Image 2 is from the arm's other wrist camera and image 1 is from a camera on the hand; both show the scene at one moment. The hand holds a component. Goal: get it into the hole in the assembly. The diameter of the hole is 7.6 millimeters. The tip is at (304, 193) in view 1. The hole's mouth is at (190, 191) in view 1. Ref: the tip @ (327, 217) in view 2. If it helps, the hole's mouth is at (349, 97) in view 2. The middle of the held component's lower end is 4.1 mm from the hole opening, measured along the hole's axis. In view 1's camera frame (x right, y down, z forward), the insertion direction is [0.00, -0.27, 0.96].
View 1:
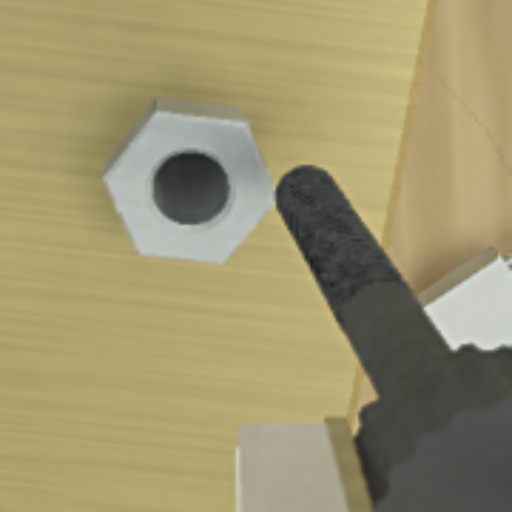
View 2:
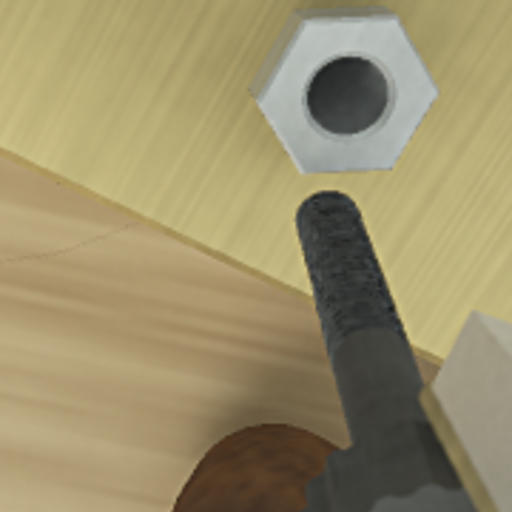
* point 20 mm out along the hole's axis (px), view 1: (198, 284)
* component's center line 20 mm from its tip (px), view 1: (369, 298)
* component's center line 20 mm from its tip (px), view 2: (365, 340)
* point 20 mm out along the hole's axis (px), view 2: (412, 168)
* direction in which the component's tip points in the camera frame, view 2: [0.05, -0.39, 0.92]
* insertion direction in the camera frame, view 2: [-0.02, -0.30, 0.95]
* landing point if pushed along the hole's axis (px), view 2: (317, 201)
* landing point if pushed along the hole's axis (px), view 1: (299, 177)
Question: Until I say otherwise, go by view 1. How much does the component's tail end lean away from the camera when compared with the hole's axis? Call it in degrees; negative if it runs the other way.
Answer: 3
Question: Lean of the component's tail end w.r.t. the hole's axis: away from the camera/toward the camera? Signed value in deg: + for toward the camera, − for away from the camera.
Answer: -3
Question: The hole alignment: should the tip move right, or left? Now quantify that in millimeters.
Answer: 10.4 mm left
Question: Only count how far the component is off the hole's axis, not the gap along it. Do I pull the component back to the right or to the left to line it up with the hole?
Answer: left
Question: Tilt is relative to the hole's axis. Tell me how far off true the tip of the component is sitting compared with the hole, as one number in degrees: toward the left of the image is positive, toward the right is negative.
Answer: 6°
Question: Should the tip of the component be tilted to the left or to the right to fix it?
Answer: The tip should be tilted to the right.
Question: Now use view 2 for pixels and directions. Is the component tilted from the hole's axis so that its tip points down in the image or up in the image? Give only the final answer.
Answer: up
